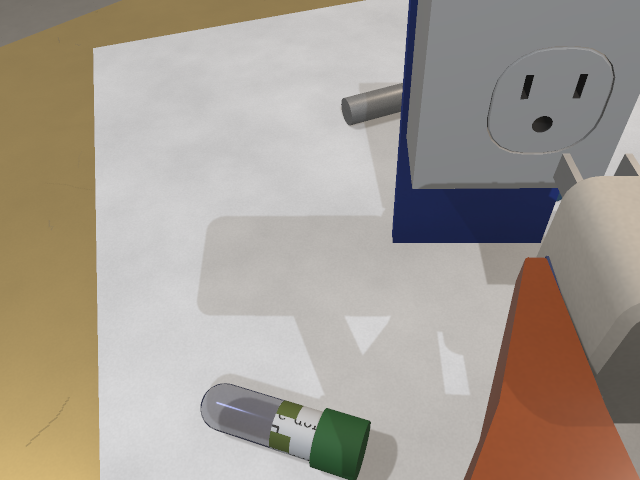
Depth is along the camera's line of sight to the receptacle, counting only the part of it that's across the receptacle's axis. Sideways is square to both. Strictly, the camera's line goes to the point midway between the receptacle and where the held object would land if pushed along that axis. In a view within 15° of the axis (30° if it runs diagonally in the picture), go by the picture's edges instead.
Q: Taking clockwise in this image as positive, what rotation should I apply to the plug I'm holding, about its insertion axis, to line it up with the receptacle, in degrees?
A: -3°
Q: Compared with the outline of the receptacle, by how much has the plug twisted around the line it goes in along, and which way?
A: Clockwise, 3°.
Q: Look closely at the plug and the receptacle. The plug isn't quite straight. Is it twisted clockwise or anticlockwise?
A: clockwise
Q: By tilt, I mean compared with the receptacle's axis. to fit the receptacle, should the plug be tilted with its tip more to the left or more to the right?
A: right
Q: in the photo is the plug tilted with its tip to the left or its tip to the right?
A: left
